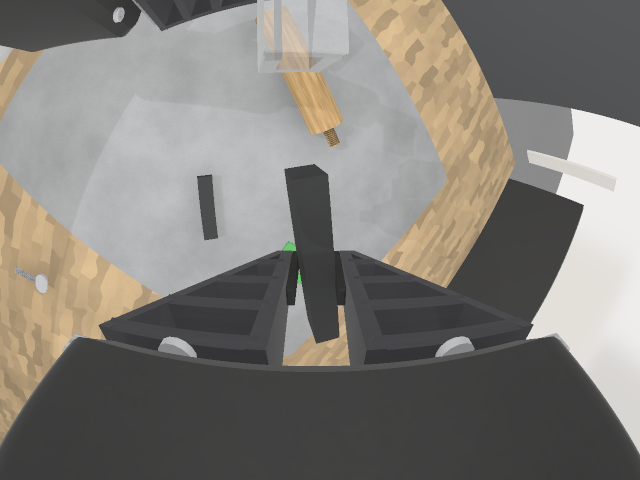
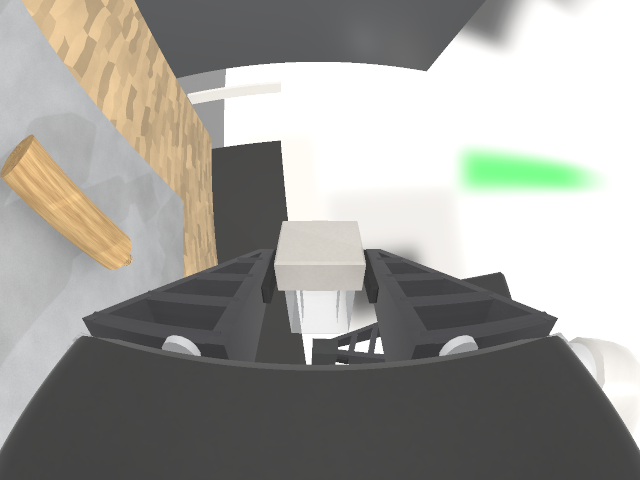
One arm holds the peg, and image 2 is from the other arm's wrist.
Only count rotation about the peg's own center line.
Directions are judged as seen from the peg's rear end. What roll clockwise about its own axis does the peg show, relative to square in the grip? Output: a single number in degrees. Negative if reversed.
15
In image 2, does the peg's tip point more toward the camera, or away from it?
Toward
